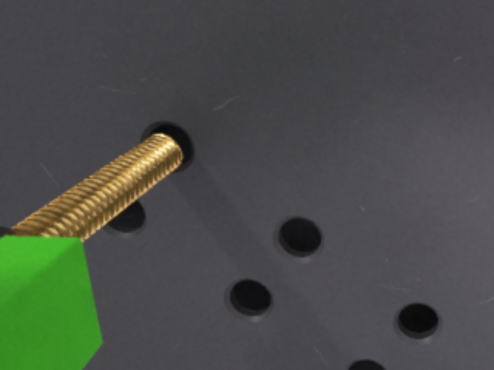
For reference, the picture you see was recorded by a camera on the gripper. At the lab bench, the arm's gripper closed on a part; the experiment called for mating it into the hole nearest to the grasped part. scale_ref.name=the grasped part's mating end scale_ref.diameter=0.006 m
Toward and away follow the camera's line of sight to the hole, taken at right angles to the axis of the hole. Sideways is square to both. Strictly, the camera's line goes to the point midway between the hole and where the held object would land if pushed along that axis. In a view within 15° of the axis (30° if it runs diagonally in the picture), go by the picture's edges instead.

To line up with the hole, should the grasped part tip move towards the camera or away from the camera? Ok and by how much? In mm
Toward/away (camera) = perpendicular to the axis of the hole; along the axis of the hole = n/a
Towards, 0.1 mm

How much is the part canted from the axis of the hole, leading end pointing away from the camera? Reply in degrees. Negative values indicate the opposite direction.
-12.3

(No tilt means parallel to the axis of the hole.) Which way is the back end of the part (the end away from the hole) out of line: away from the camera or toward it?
Away from the camera

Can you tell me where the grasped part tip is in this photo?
(165, 150)

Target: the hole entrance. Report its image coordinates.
(167, 147)

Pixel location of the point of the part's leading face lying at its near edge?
(178, 143)

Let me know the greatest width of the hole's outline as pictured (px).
48 px

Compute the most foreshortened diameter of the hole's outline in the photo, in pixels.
40 px

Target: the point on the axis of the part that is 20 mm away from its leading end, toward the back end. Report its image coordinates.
(61, 226)

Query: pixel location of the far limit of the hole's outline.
(149, 157)

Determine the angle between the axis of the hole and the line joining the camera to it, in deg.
32.4°

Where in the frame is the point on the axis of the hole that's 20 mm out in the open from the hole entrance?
(81, 197)

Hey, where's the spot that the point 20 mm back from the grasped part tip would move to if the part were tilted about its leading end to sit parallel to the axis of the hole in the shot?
(78, 202)

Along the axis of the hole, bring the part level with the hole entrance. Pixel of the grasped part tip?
(167, 149)

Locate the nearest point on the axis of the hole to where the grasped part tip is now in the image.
(165, 148)
